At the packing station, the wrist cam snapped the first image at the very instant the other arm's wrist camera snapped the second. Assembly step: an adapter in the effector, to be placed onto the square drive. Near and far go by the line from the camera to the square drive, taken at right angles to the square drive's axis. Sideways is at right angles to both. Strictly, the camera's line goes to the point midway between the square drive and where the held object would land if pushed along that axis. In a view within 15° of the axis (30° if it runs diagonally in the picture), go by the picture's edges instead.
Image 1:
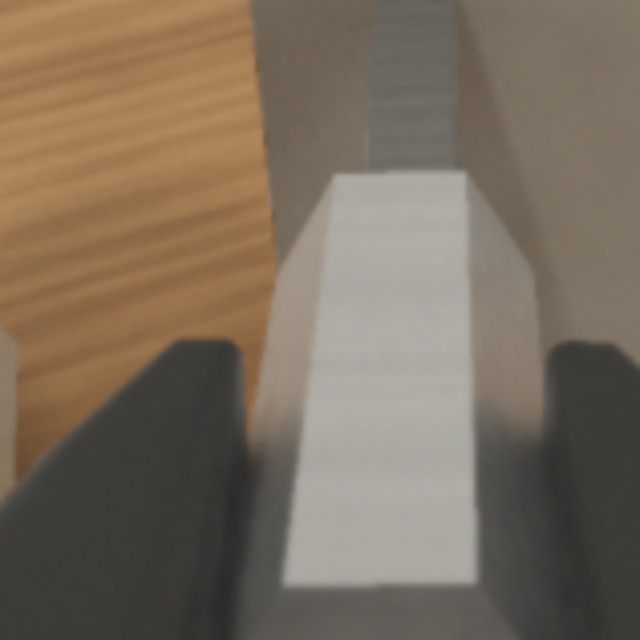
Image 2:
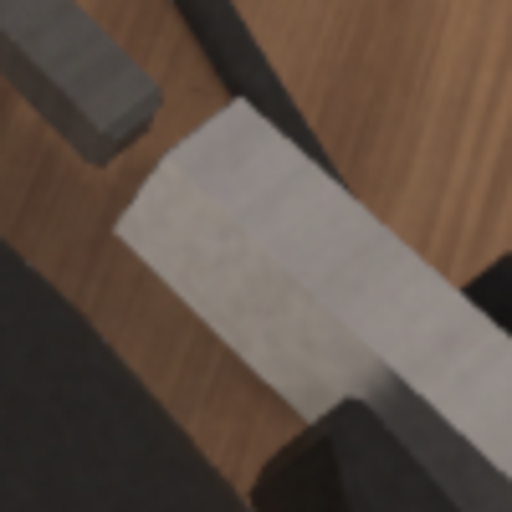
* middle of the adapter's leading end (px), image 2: (184, 170)
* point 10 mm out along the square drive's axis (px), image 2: (228, 232)
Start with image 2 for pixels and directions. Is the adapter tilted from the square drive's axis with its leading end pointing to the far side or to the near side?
far side
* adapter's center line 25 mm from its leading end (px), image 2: (454, 422)
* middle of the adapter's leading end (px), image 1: (404, 270)
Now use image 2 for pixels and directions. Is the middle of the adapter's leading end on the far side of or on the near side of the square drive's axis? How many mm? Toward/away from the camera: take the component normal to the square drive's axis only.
near side, 2.6 mm
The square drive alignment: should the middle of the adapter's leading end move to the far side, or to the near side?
far side
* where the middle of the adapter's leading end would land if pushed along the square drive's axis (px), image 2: (137, 122)
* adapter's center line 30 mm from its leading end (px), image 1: (391, 585)
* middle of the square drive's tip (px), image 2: (133, 135)
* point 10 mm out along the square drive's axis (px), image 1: (412, 357)
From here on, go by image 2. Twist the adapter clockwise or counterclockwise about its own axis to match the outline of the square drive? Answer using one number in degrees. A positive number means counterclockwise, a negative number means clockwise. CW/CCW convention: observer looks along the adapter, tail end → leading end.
1
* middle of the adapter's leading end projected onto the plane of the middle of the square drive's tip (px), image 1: (405, 226)
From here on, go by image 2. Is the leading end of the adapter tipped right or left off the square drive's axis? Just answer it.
left
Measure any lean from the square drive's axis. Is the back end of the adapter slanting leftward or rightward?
It slants rightward.
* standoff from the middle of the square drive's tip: 5.0 mm
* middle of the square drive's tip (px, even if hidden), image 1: (413, 263)
